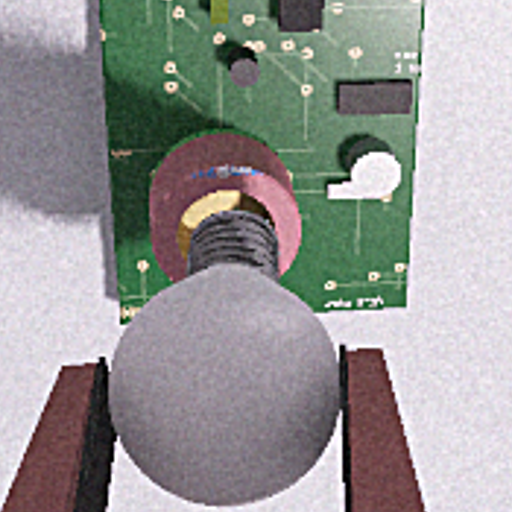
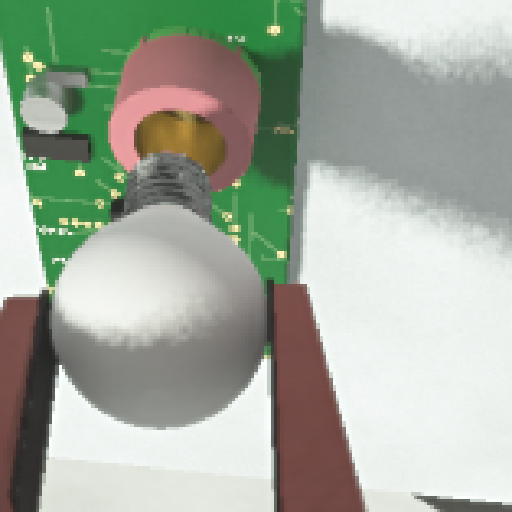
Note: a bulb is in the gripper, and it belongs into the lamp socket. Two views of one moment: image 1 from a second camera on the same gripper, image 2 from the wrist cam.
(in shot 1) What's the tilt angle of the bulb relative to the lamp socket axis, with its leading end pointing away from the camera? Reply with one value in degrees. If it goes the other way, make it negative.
-7.8
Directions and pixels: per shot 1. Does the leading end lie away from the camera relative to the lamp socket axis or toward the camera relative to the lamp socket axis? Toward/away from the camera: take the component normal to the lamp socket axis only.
Toward
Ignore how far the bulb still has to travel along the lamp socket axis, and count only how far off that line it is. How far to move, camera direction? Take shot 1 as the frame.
2 mm away from the camera.
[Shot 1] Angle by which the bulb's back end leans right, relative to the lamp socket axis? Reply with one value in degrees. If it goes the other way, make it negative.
-7.7
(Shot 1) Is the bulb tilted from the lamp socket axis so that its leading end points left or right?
Right
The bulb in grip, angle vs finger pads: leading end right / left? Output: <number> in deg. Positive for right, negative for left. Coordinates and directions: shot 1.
0.0
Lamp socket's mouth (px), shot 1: (226, 235)
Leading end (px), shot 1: (234, 244)
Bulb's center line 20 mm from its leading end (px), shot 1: (227, 345)
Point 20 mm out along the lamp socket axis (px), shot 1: (237, 312)
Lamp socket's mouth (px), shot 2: (180, 145)
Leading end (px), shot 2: (169, 185)
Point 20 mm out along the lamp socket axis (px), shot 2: (158, 252)
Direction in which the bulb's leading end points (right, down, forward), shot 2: [-0.04, -0.74, 0.67]
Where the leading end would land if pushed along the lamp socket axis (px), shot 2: (175, 154)
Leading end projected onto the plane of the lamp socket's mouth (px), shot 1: (231, 223)
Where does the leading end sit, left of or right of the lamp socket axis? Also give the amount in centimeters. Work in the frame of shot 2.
0.0 cm
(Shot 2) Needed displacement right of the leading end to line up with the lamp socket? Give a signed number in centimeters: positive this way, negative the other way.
0.0
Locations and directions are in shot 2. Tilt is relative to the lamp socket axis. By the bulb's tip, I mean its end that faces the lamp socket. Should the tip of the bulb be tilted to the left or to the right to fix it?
The tip should be tilted to the right.
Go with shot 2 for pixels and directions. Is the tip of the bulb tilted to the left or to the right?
The tip is tilted to the left.
